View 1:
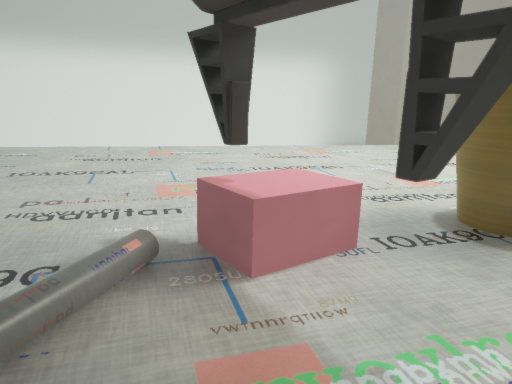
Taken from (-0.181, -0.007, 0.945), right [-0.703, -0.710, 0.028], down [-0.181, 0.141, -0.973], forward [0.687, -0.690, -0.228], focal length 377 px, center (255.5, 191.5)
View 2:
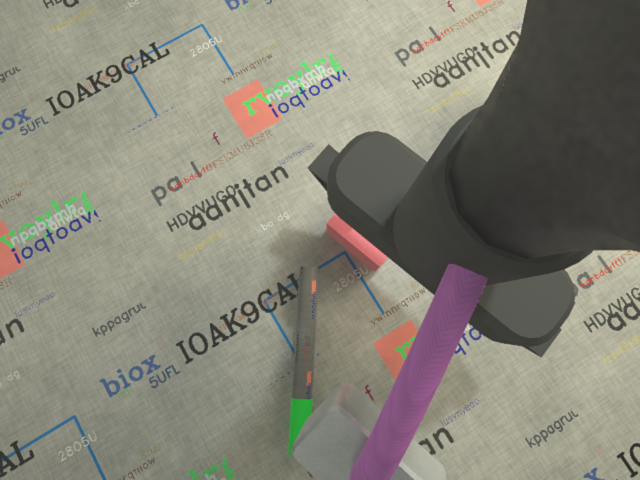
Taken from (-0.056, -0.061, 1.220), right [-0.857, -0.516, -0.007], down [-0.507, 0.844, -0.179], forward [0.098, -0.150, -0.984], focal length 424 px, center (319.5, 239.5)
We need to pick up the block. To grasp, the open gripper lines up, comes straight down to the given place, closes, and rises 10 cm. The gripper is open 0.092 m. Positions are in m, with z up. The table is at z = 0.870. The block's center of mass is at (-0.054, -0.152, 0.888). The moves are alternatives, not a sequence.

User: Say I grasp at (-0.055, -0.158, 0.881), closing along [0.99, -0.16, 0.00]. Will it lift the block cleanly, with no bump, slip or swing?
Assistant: Yes.

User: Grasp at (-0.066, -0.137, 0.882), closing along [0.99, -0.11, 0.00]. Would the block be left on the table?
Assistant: No

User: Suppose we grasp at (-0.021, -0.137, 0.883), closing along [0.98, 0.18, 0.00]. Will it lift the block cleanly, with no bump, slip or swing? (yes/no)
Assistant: no

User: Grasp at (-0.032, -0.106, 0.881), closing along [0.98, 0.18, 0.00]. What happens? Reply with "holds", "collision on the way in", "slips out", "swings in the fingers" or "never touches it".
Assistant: slips out

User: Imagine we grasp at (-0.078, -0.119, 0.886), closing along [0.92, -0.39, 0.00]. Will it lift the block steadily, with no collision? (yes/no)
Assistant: no

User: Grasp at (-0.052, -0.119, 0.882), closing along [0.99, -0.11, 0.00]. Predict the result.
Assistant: It's held firmly, and lifts cleanly.

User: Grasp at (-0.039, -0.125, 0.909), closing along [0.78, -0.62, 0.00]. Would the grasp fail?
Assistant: Yes.

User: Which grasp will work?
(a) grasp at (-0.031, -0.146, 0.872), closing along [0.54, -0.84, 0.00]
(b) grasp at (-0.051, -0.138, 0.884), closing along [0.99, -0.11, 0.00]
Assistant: (b)

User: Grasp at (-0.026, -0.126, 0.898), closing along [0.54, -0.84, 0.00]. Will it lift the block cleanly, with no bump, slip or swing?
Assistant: No

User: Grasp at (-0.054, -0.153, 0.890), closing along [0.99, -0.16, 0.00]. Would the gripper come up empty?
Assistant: No.

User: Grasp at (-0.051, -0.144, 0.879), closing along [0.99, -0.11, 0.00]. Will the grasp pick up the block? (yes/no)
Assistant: yes
